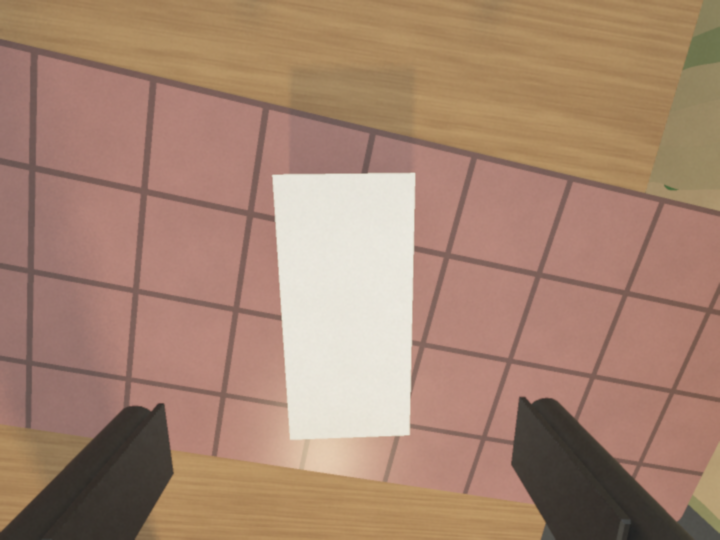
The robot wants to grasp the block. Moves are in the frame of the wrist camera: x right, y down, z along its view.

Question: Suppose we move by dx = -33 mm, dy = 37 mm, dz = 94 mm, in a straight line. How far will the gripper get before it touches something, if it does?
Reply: About 98 mm

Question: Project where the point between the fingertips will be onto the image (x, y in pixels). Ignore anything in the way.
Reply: (287, 422)

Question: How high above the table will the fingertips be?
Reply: 39 mm

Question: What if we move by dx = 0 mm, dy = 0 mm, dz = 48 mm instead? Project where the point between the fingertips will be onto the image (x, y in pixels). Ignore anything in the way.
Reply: (350, 376)

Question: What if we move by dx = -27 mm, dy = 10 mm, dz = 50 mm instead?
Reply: (282, 401)
